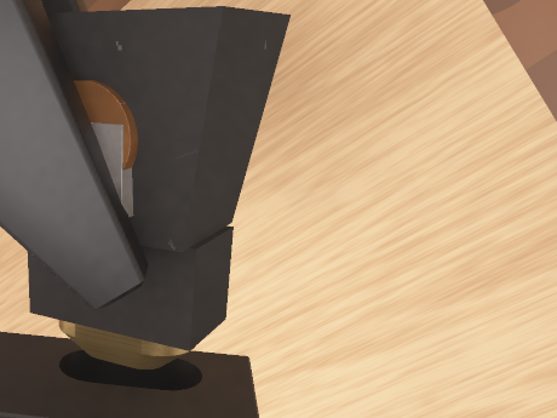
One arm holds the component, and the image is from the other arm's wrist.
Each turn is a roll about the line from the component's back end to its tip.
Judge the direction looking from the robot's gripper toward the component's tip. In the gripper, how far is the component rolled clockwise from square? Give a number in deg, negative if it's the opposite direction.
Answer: 23

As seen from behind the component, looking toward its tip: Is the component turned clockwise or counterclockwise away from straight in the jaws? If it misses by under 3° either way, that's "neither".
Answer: clockwise

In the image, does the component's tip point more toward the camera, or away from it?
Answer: away
